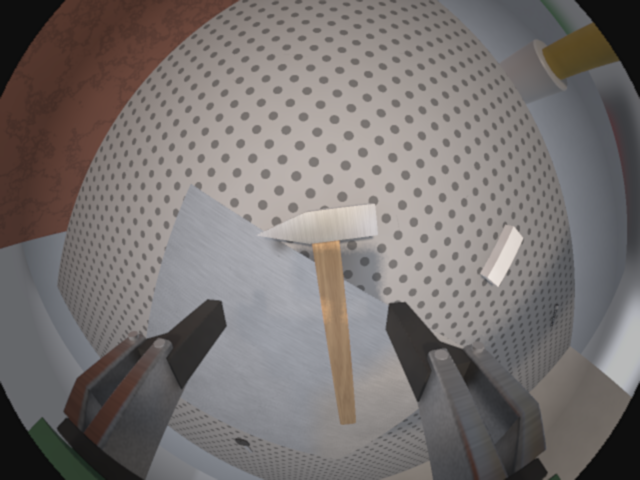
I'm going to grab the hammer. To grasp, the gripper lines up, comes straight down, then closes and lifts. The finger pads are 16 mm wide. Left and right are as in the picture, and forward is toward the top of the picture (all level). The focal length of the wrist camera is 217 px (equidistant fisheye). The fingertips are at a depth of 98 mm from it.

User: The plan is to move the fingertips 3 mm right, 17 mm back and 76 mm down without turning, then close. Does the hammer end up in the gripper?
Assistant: Yes.

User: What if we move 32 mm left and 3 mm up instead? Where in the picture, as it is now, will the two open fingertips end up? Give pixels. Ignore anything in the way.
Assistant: [174, 309] and [321, 321]

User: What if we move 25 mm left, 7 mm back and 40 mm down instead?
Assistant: [218, 292] and [332, 296]

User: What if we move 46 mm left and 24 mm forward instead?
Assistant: [151, 265] and [289, 272]

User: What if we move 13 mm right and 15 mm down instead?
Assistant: [255, 303] and [401, 302]
